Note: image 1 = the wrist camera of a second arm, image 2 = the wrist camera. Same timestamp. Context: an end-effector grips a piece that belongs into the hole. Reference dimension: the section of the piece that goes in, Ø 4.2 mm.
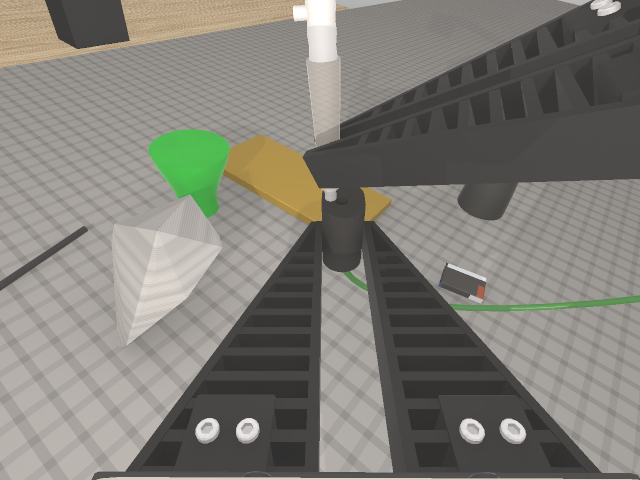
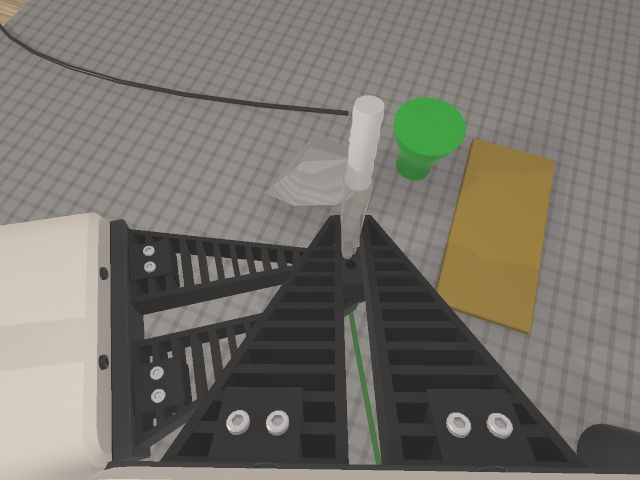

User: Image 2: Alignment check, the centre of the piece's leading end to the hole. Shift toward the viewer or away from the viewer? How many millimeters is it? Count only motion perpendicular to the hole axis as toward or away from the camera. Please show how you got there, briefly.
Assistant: Image 2: tip at [347, 254], hole at [351, 264]
Image 1: tip at [330, 198], hole at [342, 201]
Let g be the gap along the axis, d the offset away from image 2's camera, and s the offset to the right in image 2
s ≈ -2.1 mm
In image 2 it looks 4.1 mm out along the axis: 0.42 g + 0.91 d + 0.01 s = 4.1
In image 1 it looks 0.9 mm out along the axis: 0.8 g + 0.2 d + 0.56 s = 0.9
Solving: g = 1.7 mm, d = 3.8 mm
Answer: toward, 3.8 mm
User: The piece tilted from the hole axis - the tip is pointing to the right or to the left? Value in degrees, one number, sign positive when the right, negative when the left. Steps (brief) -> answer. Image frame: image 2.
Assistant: Tip at [347, 254]
50 mm back along its center line: [359, 174]
If it were straight, that would be at [352, 183]
The difference has a component of 6.3 px to the right
At about 3.2 px/mm, that's 6.3 / 3.2 = 2.0 mm
Its back end leans asin(2.0 / 50) = 2° that way, so its tip points to the left
Answer: -2
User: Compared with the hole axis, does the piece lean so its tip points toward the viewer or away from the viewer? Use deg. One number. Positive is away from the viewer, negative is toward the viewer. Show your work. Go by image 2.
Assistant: If it were straight, the piece would be seen about 26° from end-on
It's seen about 31° from end-on
Its back end leans 31 - 26 = 5° away from the viewer, so its tip points toward the viewer
Answer: -5
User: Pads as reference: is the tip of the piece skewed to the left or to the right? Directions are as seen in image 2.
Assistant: left
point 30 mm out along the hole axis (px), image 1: [344, 124]
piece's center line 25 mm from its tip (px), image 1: [327, 133]
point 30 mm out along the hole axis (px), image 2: [354, 229]
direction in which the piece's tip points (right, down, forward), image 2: [-0.02, 0.53, 0.85]
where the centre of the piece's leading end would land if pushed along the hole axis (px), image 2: [347, 256]
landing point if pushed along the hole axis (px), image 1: [330, 202]
